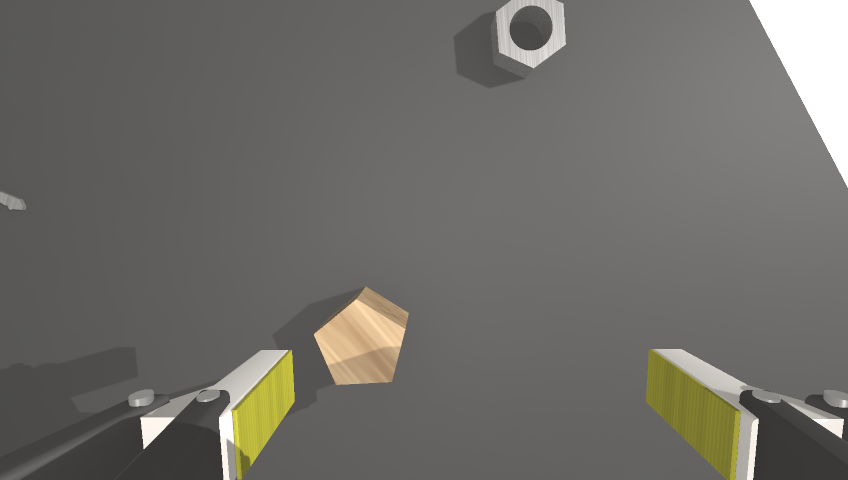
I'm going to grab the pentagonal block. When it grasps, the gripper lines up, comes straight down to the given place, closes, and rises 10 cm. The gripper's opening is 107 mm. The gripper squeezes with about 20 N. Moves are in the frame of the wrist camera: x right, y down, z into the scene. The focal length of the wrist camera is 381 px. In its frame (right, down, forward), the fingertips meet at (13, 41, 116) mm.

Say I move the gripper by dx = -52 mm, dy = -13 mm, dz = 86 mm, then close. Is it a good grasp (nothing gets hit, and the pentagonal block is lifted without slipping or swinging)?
No

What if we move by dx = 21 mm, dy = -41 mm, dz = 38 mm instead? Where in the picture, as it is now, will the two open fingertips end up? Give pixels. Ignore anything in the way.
(377, 242) and (645, 239)

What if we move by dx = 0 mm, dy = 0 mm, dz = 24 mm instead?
(316, 352) and (607, 351)

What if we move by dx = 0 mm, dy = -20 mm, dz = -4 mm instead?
(289, 312) and (654, 310)
